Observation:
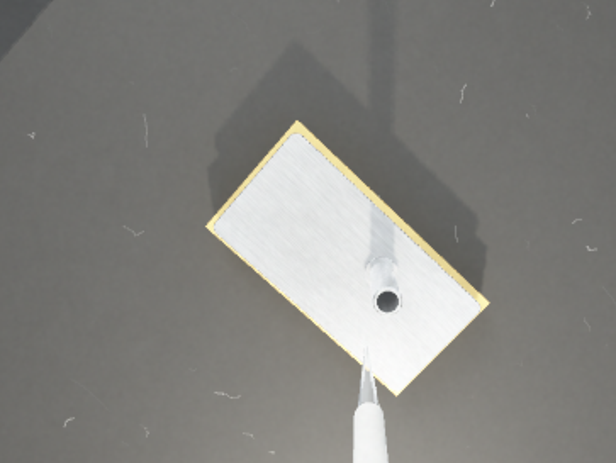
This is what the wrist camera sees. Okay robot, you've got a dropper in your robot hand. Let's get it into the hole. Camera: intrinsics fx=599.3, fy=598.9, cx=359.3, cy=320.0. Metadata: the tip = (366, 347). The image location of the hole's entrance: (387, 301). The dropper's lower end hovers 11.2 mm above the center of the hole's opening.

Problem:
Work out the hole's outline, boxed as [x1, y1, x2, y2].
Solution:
[376, 290, 398, 312]
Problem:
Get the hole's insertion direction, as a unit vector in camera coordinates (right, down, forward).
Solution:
[0.00, -0.24, 0.97]
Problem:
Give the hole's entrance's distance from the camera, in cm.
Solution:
19.5 cm
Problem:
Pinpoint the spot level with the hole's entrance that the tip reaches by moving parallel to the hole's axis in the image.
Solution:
(365, 337)
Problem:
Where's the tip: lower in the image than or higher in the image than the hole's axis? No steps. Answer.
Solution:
lower
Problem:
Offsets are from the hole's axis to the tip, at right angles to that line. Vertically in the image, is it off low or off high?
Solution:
Low
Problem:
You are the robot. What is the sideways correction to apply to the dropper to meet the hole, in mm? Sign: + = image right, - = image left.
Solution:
+7 mm
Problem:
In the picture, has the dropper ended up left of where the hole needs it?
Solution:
Yes
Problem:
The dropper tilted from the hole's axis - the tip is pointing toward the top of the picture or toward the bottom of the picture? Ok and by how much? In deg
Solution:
0.0°
